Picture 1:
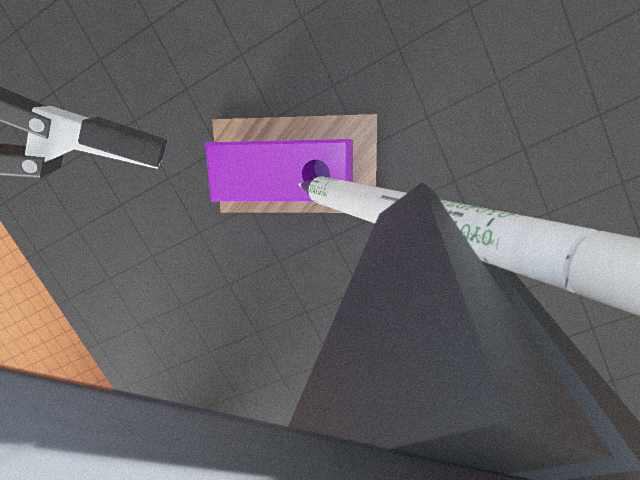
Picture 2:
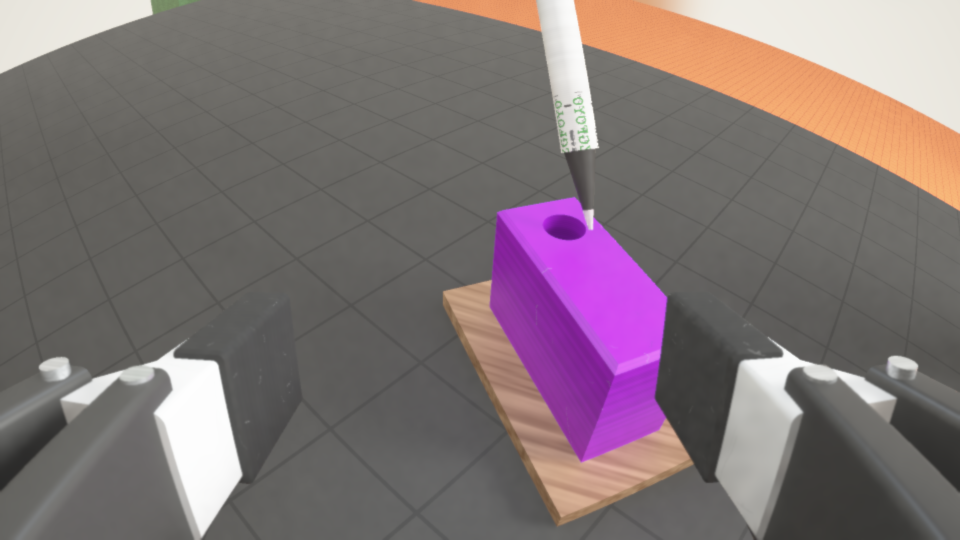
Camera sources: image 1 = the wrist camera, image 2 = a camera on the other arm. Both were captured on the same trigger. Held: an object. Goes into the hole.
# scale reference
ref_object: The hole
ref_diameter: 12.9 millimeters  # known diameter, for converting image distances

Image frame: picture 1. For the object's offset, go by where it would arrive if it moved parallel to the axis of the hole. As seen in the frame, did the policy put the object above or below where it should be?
Below

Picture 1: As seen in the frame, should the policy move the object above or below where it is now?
Above

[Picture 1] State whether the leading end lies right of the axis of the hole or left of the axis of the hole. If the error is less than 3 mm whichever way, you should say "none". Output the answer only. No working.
Left

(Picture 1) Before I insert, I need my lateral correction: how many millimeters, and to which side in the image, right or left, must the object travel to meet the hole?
6.9 mm, right

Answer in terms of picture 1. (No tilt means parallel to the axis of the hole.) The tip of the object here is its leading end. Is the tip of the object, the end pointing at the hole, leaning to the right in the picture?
No
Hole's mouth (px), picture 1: (315, 174)
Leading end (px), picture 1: (299, 184)
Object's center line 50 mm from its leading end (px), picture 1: (357, 199)
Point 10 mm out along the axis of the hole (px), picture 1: (312, 176)
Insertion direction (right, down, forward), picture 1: [0.13, -0.26, 0.96]
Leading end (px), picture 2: (590, 229)
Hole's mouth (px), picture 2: (564, 227)
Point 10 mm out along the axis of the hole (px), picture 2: (569, 198)
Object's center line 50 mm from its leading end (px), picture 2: (564, 54)
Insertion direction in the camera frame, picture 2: [-0.05, 0.76, 0.65]
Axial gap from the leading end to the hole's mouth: 0.0031 m
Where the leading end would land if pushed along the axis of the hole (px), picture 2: (588, 238)
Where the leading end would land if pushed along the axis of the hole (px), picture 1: (300, 183)

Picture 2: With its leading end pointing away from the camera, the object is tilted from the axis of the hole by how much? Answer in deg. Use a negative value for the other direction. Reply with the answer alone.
-28

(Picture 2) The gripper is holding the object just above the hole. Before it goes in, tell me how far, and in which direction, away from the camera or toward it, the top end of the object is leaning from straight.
28 degrees, away from the camera

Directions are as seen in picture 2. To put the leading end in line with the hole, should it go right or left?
Left
